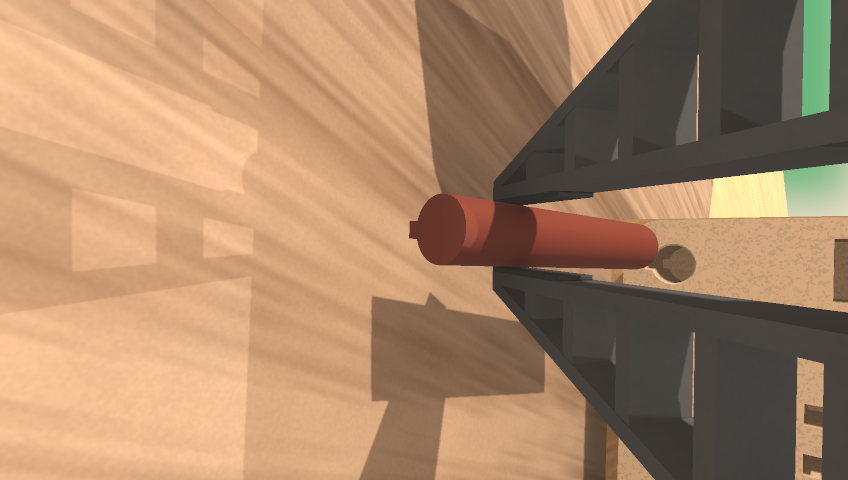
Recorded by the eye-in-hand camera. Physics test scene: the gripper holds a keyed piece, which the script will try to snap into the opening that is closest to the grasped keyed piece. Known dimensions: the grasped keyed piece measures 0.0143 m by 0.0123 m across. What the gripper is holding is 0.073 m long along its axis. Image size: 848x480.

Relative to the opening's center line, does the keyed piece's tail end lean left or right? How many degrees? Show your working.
Tip at (635, 246)
50 mm back along its center line: (522, 236)
If it were straight, that would be at (552, 237)
The difference has a component of 31.7 px left
At about 4.63 px/mm, that's 31.7 / 4.63 = 6.8 mm
Its tail end leans asin(6.8 / 50) = 8° that way, so its tip points right
=> 8° left
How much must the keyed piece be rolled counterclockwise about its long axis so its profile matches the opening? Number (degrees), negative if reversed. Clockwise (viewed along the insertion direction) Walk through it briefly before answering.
Across its tip, its midline runs from (634, 269) to (635, 224)
Matched to the opening, that would run from (634, 269) to (635, 224)
So it's rolled about 0°
=> 0
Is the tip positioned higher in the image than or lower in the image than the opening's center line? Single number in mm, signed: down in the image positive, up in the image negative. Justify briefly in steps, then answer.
Tip at (635, 246), opening at (673, 264)
Gap along the axis ≈ 40.4 mm
Pushed straight in, it lands at (673, 250)
Its miss has a component of 13.4 px up in the image
Scale that way ≈ 3.0 px/mm
Offset = 13.4 / 3.0 = 4.5 mm
=> -4.5
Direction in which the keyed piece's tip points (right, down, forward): [0.75, 0.04, 0.66]
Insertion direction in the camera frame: [0.65, 0.04, 0.76]
